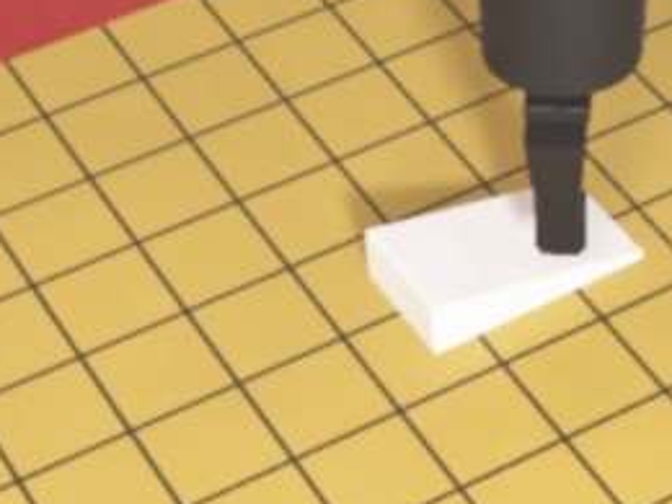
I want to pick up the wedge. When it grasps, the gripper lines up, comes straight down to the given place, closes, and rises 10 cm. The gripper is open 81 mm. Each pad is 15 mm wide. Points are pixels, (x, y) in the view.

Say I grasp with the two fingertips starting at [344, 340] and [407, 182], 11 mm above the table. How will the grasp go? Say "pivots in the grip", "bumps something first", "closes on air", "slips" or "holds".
slips
